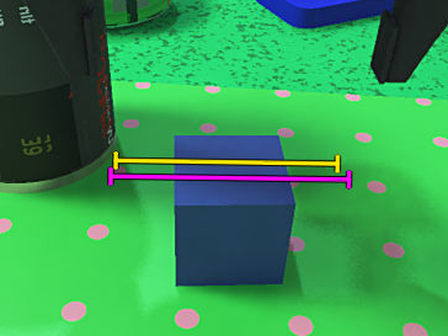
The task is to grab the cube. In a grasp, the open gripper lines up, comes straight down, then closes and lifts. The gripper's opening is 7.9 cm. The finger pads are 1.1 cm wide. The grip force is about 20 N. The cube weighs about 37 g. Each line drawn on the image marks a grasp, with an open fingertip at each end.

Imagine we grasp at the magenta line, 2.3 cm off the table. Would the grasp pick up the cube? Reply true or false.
true
